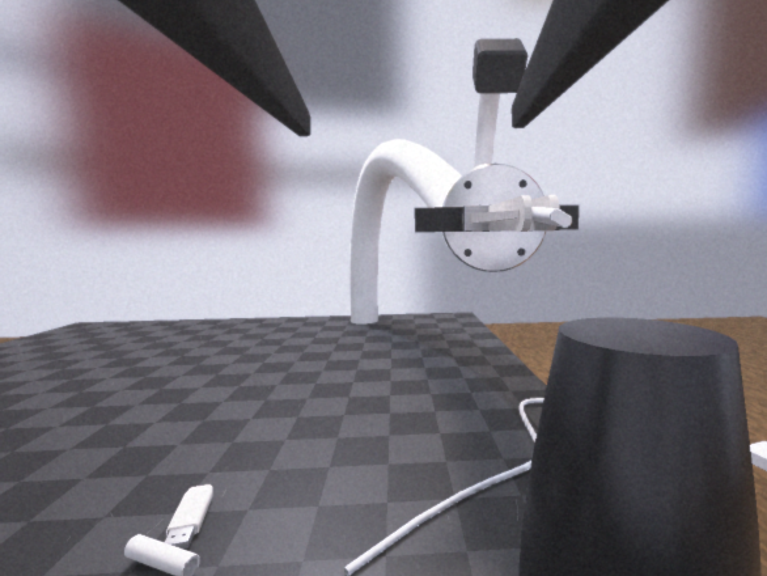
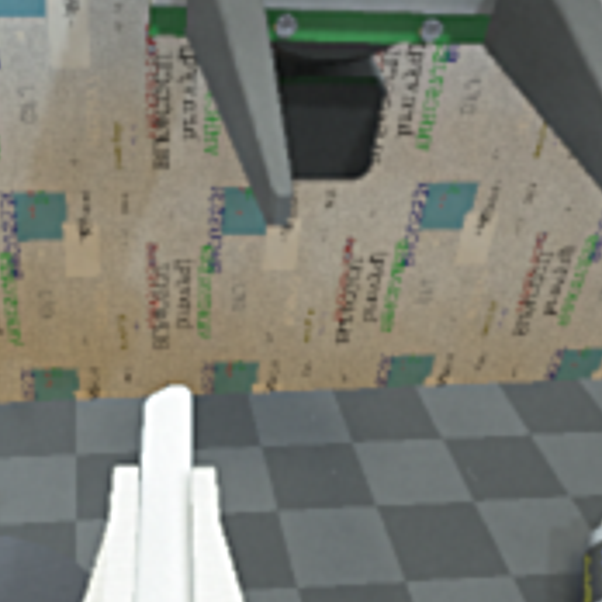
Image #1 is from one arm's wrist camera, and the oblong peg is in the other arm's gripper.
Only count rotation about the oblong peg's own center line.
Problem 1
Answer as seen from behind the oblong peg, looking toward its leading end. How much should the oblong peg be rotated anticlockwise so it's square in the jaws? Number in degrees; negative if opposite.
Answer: -31
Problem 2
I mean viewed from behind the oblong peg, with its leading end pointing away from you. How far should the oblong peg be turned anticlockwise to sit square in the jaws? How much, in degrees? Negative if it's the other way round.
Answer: -31
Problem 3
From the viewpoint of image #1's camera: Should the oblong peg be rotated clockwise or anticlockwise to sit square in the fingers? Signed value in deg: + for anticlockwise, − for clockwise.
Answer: 31
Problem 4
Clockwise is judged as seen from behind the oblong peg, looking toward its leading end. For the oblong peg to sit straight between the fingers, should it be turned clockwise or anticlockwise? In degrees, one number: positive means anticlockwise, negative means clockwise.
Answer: -31
